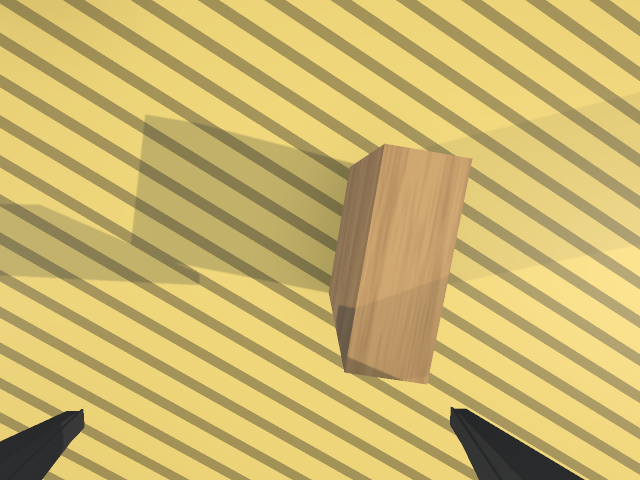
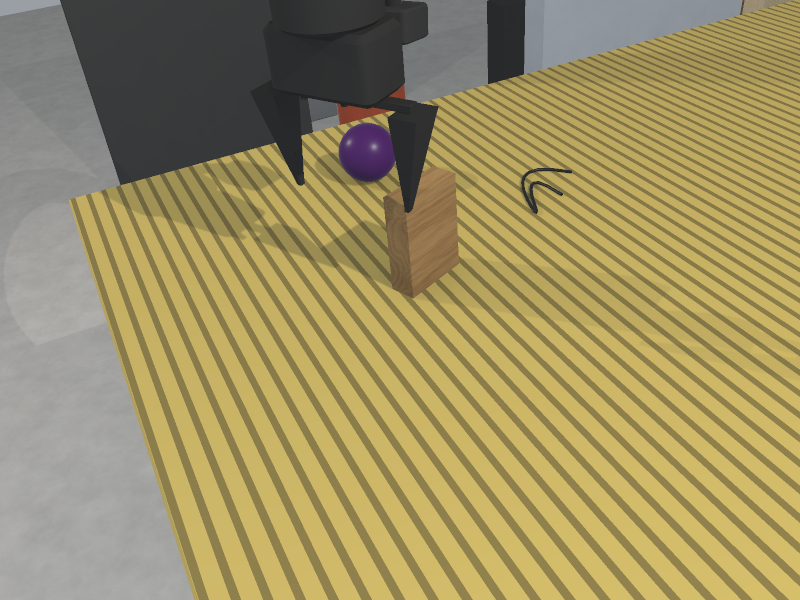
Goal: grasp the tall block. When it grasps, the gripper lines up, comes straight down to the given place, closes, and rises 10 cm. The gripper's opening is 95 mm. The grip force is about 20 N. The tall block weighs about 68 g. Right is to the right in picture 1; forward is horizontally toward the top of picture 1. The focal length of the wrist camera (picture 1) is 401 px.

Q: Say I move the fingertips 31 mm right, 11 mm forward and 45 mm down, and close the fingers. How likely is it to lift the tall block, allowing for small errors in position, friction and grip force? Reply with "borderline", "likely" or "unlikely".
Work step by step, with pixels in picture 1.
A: Open fingertips: (236, 322) and (491, 322)
Their height above the table: 42 mm
Way in: clear.
The fingers overlap it by 43 mm from their tips.
Width at the pads: 22 mm
Once gripped, the pads press on it about 5° from head-on.
Weight: about 68 g
Center of mass: (378, 246), 29 mm horizontally from the middle of where it's gripped
The pads can hold that.
Answer: likely

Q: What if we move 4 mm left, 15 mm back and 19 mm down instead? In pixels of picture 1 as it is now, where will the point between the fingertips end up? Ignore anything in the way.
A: (263, 428)
